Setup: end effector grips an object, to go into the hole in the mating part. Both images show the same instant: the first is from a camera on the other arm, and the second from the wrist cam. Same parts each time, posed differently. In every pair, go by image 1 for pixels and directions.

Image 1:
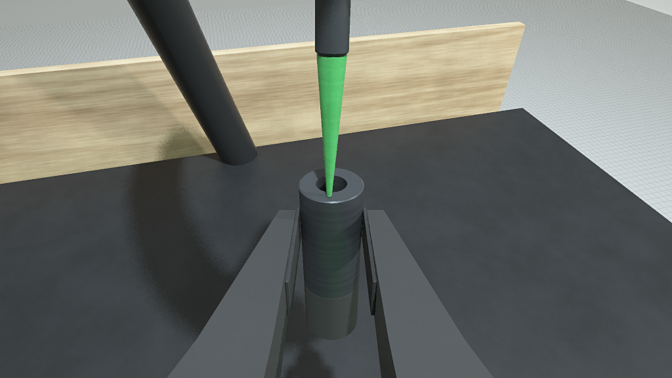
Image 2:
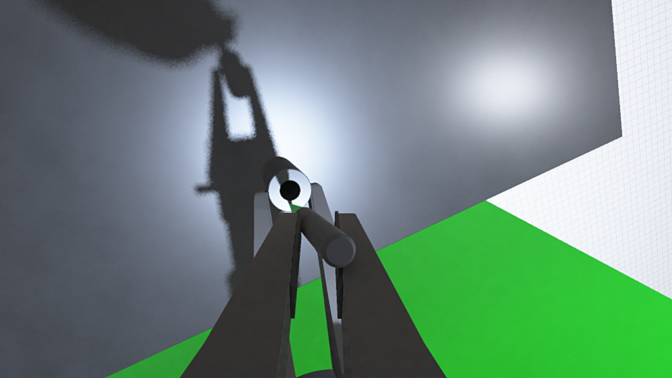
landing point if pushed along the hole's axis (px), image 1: (329, 196)
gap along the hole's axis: 0 mm

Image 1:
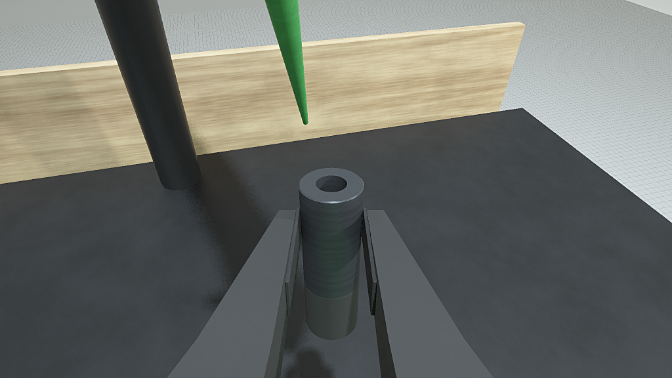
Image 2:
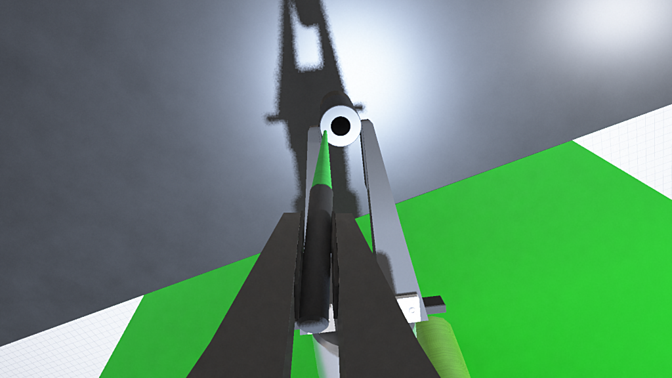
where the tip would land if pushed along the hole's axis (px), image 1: (308, 179)
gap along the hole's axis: 22 mm

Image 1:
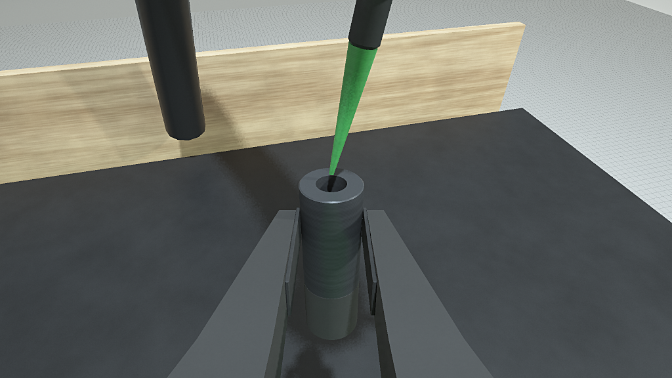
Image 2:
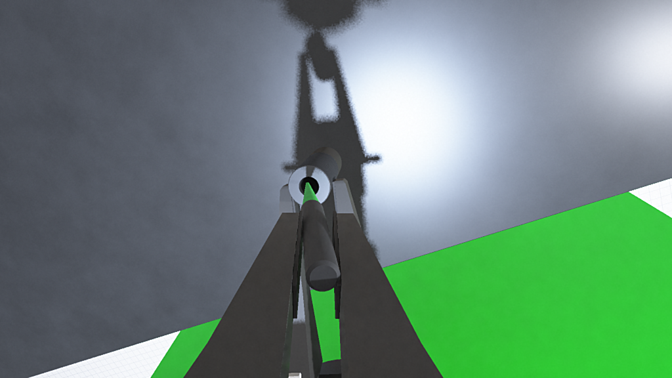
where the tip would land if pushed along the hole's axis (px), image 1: (331, 180)
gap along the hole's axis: 3 mm
